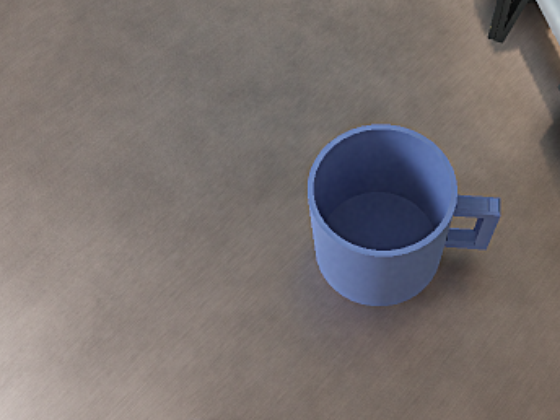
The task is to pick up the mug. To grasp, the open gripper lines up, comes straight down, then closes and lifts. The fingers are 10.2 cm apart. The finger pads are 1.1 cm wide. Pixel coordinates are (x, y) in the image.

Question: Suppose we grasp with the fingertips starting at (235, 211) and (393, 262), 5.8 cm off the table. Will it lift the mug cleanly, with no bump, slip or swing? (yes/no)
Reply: no
